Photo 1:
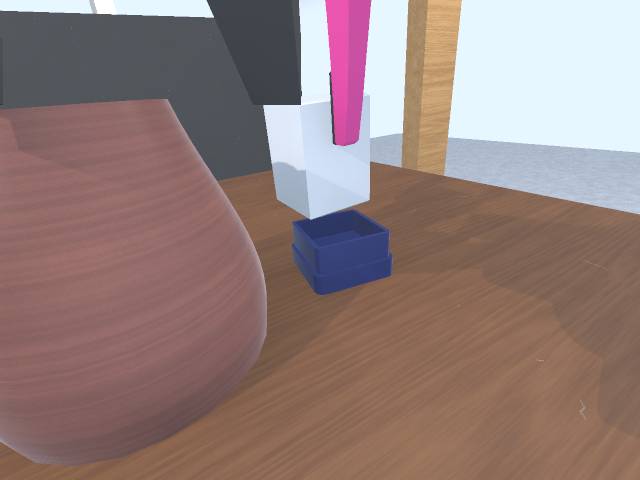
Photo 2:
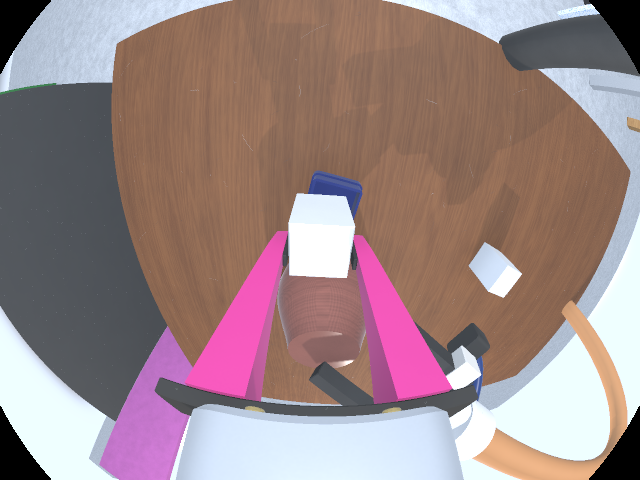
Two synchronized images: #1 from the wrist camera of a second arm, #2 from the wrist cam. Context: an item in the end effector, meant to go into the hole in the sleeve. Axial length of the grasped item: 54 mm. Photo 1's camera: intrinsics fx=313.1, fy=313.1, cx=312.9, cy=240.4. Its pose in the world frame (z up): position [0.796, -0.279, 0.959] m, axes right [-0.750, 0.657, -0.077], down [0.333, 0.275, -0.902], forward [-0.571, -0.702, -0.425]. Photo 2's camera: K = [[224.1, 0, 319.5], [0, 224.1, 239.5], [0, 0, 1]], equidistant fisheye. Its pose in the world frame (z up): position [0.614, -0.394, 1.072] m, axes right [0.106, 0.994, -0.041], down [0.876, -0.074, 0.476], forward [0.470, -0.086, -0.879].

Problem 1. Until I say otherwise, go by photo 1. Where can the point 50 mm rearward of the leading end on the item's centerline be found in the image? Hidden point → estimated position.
(314,106)
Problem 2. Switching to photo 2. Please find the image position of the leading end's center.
(319,216)
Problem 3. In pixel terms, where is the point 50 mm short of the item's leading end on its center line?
(319,250)
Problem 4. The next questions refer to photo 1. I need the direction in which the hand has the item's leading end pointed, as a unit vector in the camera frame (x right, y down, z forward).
[0.08, 0.88, 0.47]
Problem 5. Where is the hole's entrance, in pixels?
(337,226)
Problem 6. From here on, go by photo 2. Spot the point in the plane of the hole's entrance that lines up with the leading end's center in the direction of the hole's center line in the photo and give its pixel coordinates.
(320,210)
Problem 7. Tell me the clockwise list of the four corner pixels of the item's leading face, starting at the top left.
(298,194), (344,196), (339,237), (297,234)
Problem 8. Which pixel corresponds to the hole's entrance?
(332,207)
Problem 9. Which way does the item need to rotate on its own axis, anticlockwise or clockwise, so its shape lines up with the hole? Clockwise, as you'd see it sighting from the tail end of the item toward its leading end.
Clockwise
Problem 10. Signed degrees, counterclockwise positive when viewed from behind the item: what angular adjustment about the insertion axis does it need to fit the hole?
-11
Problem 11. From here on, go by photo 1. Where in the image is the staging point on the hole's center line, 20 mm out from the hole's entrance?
(336,192)
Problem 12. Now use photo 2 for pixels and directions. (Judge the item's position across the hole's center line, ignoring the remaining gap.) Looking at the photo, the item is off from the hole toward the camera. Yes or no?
No
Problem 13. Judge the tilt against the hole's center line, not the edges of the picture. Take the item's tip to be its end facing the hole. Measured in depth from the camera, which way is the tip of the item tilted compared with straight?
Toward the camera
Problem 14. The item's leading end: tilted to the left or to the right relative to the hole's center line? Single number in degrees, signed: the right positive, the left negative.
-2
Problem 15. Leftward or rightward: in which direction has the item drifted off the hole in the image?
Leftward
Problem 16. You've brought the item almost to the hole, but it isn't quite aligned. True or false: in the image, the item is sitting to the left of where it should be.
True
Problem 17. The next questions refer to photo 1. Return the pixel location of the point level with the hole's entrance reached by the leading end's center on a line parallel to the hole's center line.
(323,223)
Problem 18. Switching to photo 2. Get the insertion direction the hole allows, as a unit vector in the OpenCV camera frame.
[0.04, -0.48, 0.88]
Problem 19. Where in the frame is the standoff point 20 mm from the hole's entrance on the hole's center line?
(332,216)
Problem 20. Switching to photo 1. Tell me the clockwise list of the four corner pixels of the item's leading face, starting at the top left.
(279,200), (330,185), (367,201), (311,219)
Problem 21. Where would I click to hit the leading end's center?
(321,200)
